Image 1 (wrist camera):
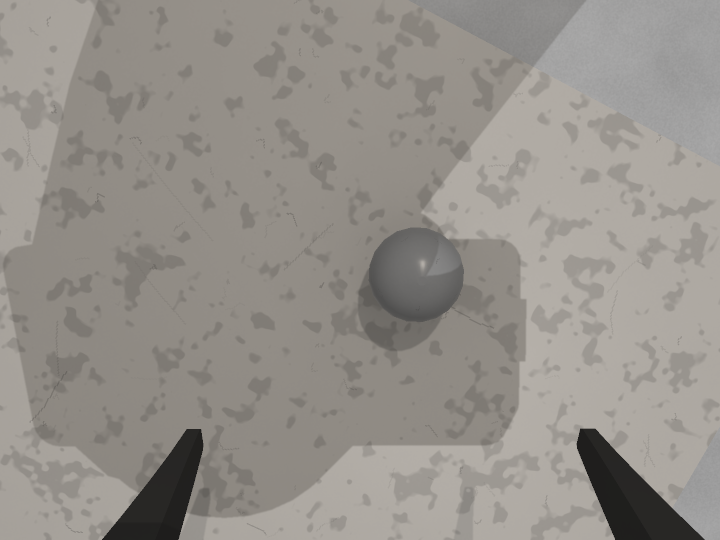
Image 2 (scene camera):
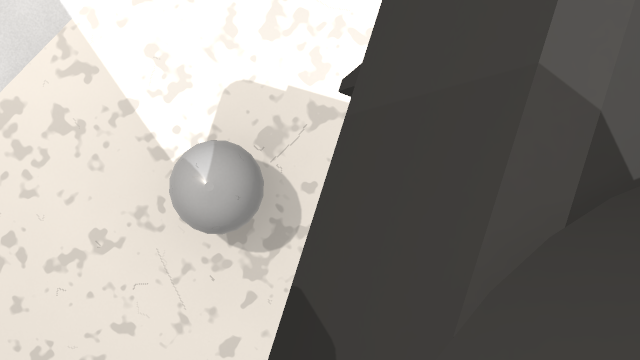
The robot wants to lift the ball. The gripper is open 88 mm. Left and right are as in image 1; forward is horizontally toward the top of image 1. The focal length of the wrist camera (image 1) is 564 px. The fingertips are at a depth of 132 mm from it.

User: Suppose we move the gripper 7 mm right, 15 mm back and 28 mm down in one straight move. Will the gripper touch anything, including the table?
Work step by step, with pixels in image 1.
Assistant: Path of the gripper's tip: (391, 436) to (408, 445)
Height above the table: 67 mm to 39 mm
Nothing is in the way.
Answer: No
